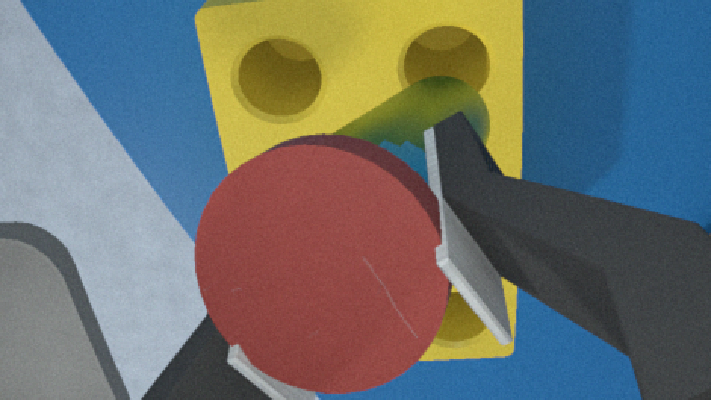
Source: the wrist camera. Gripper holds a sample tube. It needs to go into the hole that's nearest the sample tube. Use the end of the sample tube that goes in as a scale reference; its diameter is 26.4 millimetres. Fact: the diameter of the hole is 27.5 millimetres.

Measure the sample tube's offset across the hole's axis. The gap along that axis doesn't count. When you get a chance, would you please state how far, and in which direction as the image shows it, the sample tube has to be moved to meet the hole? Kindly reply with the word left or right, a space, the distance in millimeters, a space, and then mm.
right 3.3 mm
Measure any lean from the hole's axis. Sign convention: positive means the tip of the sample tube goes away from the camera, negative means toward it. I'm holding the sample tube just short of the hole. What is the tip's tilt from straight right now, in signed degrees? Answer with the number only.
19
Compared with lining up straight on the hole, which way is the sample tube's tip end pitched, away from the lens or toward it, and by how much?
Away from the lens, 19°
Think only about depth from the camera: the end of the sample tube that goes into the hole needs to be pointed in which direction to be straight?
Toward the camera
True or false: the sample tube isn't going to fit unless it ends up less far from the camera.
True
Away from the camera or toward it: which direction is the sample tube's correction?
Toward the camera.
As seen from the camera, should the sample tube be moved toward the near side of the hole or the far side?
near
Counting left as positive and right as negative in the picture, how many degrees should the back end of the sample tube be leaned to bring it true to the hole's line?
-8°
